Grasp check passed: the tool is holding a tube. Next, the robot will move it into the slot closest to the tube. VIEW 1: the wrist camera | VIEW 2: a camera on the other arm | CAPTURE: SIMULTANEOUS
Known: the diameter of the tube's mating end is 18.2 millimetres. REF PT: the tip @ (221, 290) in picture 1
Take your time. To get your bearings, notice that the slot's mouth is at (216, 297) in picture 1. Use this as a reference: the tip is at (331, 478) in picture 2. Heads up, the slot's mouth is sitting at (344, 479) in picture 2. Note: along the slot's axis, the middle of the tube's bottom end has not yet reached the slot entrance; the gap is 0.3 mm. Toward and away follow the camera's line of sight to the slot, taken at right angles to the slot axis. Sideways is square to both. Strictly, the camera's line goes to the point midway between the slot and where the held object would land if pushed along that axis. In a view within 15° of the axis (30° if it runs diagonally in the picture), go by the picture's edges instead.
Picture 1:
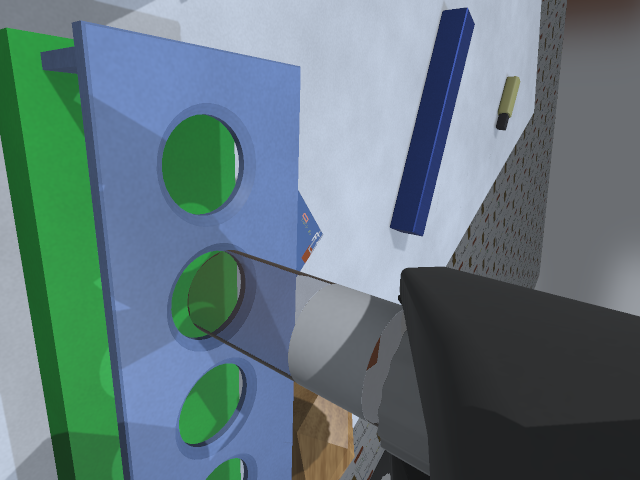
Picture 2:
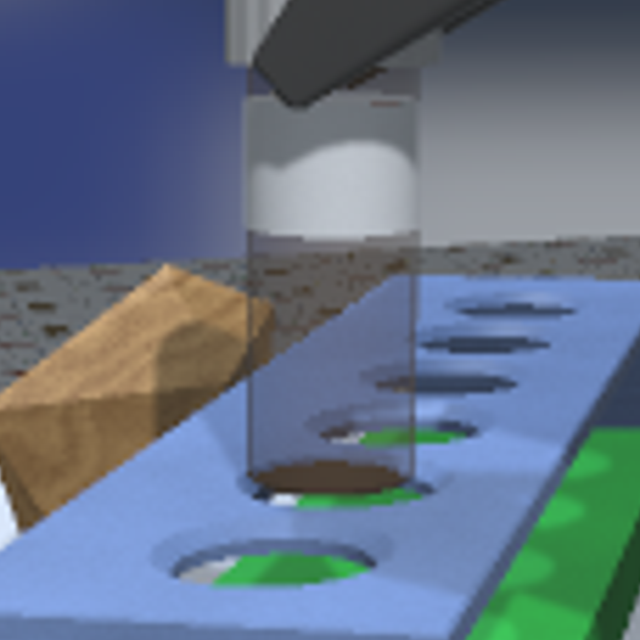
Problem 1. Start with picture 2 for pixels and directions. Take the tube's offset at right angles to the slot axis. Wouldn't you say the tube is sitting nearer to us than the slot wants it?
Yes

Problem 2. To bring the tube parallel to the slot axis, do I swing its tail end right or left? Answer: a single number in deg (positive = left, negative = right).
+1

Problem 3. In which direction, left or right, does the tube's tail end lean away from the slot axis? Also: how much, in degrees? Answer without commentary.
right, 1 degree
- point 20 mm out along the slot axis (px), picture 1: (287, 326)
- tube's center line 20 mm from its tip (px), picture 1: (291, 320)
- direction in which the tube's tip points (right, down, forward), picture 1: [-0.79, -0.21, 0.58]
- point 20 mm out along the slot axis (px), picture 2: (341, 297)
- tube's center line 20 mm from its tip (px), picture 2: (331, 295)
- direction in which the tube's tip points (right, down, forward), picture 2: [-0.01, 1.00, 0.10]
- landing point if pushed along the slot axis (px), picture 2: (331, 482)
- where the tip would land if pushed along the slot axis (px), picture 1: (220, 290)

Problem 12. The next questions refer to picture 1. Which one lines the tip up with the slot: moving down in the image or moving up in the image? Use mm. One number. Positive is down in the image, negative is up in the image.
+1.7
